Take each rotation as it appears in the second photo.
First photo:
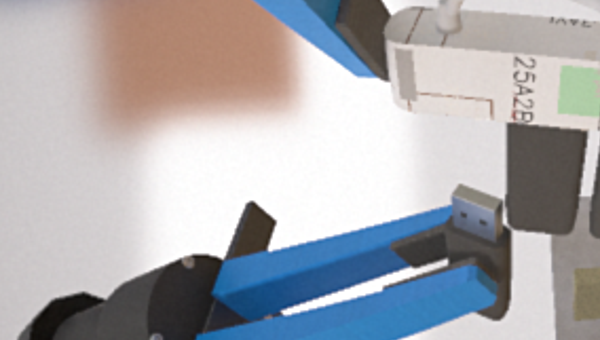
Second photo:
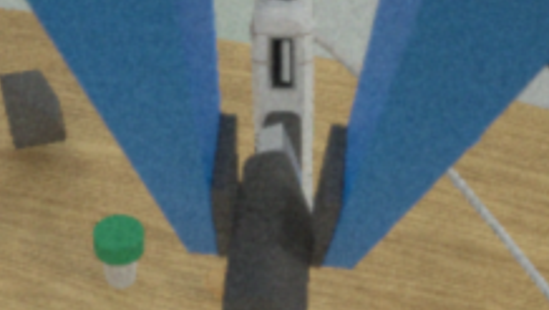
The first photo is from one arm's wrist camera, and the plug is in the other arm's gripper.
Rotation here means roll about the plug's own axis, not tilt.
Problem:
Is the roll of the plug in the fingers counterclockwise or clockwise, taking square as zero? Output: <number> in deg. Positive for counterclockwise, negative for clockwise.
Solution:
23.5
